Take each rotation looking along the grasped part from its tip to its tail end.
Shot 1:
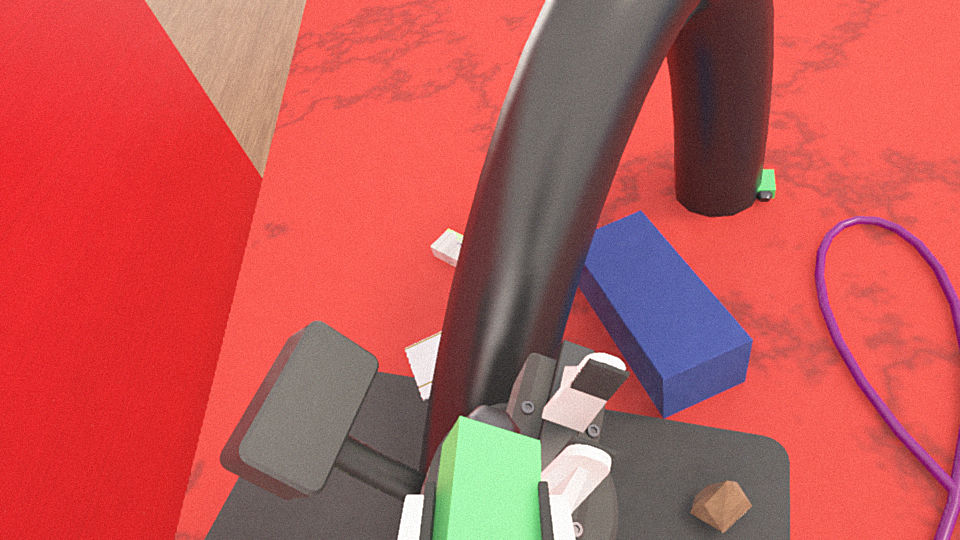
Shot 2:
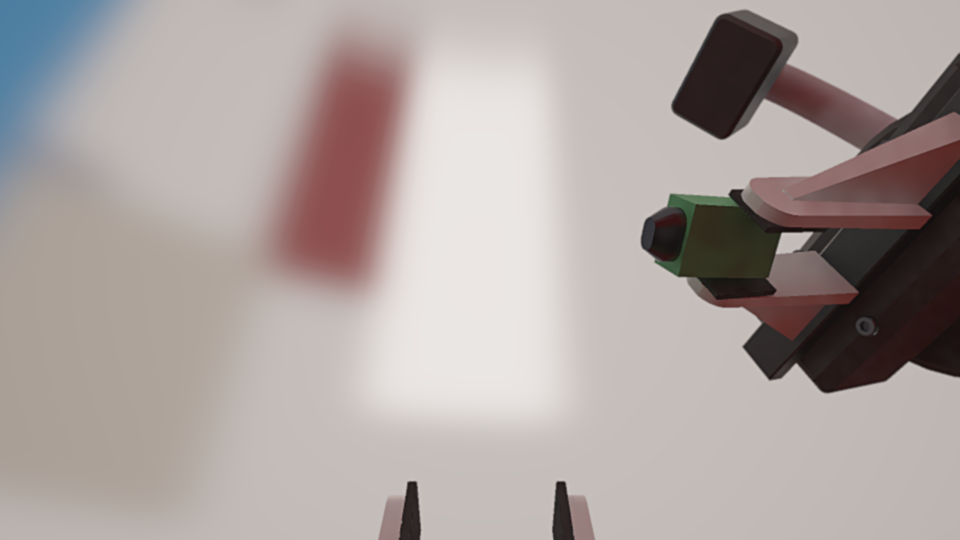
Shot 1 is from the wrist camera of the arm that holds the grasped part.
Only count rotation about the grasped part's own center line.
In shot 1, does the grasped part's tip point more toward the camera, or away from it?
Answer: Away
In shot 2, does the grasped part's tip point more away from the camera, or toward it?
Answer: Toward
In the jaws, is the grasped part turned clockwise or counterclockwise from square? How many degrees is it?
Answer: 23° counterclockwise
